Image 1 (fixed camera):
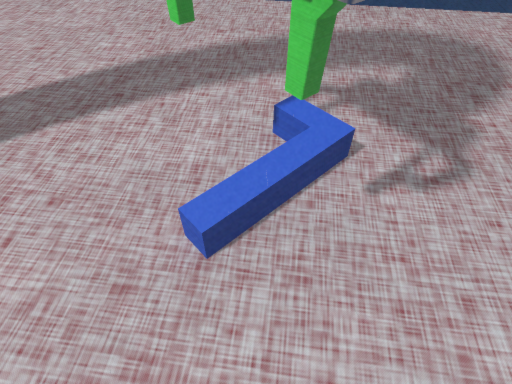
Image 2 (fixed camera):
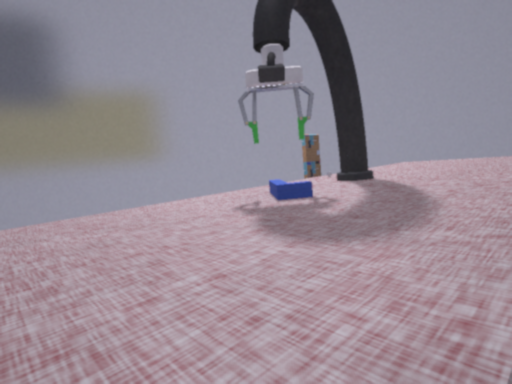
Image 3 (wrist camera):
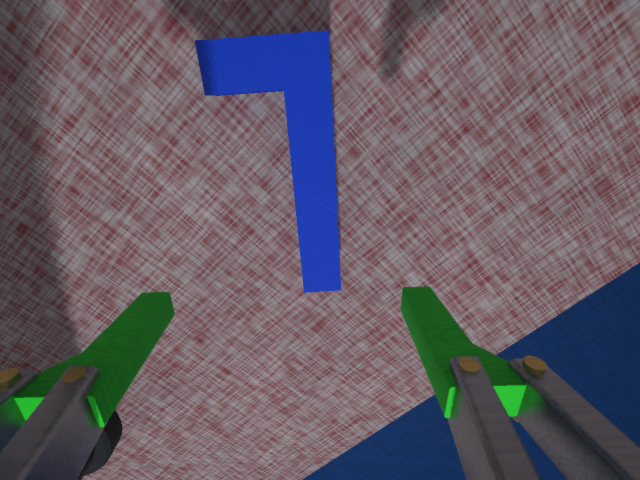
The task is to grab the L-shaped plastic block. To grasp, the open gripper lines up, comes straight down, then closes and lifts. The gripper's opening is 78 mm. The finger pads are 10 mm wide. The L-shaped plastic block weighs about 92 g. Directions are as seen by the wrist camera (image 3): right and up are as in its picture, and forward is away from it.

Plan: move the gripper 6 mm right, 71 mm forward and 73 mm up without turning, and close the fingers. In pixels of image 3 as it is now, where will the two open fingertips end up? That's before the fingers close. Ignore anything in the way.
(240, 146) and (380, 144)

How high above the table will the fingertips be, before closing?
8 mm

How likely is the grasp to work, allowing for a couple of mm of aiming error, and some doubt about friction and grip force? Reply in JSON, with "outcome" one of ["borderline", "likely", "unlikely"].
{"outcome": "likely"}
